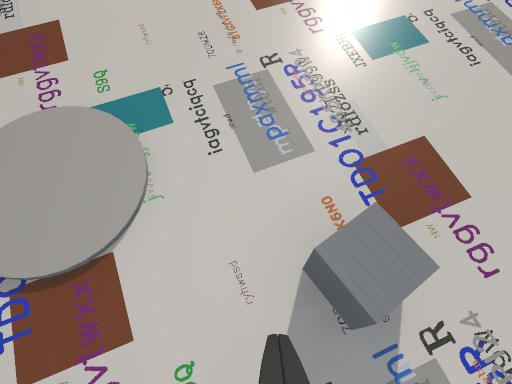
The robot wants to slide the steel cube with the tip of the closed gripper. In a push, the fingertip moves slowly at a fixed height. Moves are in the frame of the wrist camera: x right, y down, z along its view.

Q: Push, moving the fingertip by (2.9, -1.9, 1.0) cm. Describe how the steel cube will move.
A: It slides along with almost no turn.

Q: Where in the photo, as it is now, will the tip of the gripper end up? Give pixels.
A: (342, 286)

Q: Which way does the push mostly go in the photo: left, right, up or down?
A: right

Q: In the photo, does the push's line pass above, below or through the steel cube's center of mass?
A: Through it

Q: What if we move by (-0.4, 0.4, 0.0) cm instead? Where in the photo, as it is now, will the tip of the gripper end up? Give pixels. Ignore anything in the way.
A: (267, 348)
